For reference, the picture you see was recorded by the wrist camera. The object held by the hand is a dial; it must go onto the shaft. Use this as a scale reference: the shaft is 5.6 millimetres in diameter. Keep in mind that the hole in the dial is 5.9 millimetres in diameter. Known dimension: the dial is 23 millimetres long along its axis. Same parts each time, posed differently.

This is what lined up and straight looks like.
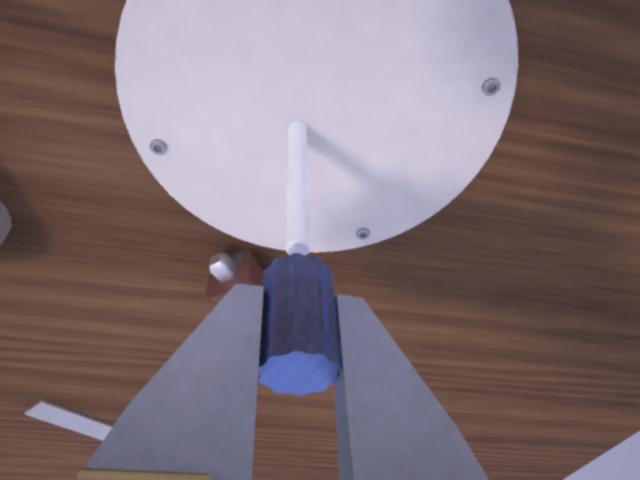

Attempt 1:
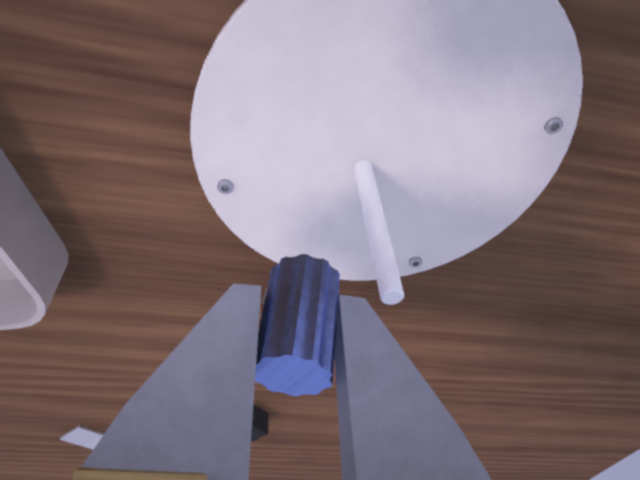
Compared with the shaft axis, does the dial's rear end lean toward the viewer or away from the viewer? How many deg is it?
1 degree away

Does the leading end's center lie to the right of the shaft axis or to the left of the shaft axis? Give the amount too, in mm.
18.7 mm left
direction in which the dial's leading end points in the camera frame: [0.09, -0.72, 0.69]
